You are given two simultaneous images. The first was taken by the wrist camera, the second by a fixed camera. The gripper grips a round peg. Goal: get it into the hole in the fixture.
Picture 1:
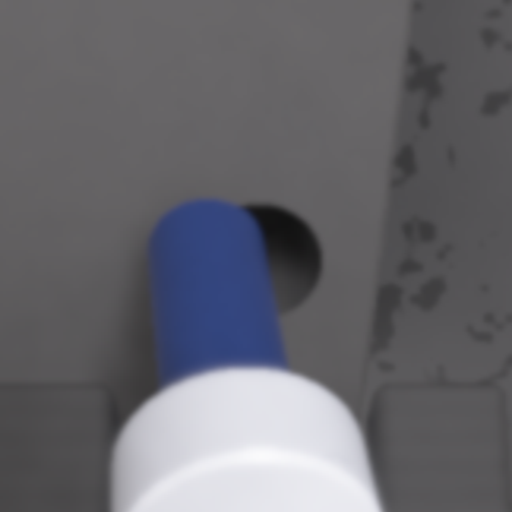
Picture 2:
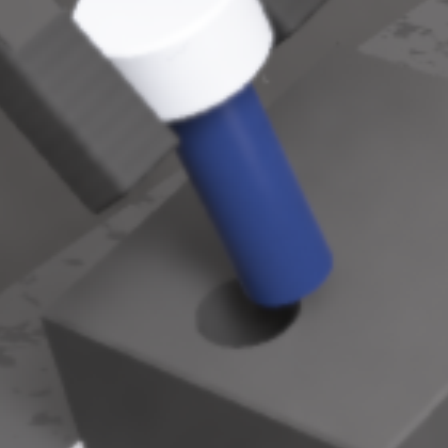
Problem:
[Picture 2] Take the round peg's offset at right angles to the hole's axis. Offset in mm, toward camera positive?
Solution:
-1.5 mm

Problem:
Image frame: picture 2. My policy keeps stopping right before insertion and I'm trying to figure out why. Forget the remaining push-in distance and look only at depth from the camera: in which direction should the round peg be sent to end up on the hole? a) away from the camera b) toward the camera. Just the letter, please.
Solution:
b

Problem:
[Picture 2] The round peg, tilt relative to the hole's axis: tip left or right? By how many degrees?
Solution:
Right, 8°

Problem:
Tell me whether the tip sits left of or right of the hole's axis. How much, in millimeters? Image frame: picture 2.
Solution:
Right, 5.3 mm

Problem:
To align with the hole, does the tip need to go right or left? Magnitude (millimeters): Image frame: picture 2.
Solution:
Left, 5.3 mm

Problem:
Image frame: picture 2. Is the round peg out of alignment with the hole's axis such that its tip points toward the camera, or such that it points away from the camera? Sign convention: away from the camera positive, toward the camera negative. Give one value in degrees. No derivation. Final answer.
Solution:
-2

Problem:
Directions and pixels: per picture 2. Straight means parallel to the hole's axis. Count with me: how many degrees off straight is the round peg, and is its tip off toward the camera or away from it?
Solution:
2 degrees, toward the camera.
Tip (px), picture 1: [205, 249]
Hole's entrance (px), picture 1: [258, 263]
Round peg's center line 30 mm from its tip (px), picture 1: [238, 469]
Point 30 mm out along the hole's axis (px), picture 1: [269, 439]
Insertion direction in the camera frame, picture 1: [-0.02, -0.56, 0.83]
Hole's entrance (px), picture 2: [247, 310]
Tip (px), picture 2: [287, 271]
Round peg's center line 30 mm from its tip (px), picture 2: [186, 62]
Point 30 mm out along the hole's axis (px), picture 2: [186, 95]
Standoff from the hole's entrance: 2.6 mm
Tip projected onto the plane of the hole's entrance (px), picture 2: [292, 289]
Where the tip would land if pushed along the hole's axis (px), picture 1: [205, 237]
